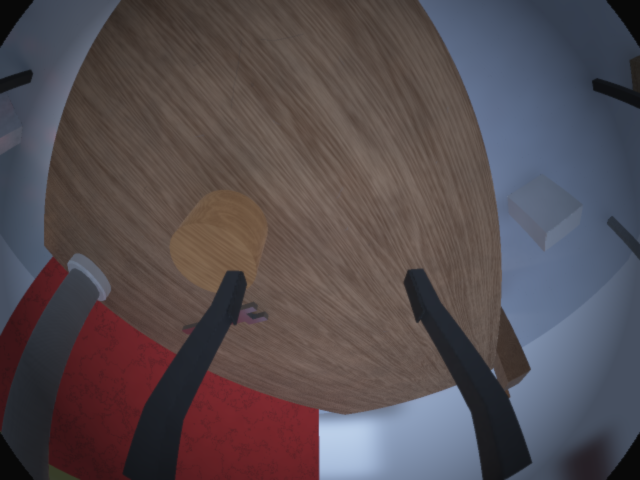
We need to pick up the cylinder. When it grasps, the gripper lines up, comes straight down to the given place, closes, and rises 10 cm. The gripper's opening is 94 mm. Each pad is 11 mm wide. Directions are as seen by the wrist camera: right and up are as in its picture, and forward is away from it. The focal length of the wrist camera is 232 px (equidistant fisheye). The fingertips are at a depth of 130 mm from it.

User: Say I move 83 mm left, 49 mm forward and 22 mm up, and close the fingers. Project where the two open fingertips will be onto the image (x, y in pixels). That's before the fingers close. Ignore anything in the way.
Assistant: (176, 239) and (278, 239)

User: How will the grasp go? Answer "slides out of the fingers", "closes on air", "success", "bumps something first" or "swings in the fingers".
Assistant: success

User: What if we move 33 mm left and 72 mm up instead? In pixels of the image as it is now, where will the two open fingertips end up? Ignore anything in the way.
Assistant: (201, 161) and (349, 153)

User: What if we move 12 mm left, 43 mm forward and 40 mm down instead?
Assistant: (250, 317) and (368, 317)
